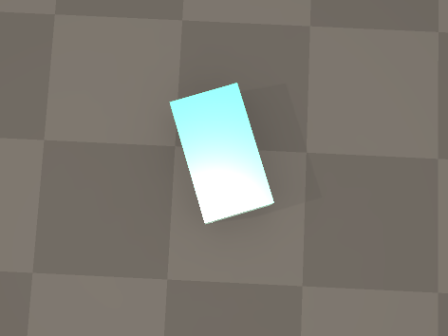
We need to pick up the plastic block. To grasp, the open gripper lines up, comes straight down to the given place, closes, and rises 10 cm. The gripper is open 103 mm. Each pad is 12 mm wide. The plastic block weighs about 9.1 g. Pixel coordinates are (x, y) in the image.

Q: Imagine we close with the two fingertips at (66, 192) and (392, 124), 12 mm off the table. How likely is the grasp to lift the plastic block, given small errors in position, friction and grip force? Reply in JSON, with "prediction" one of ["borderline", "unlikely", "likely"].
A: {"prediction": "borderline"}
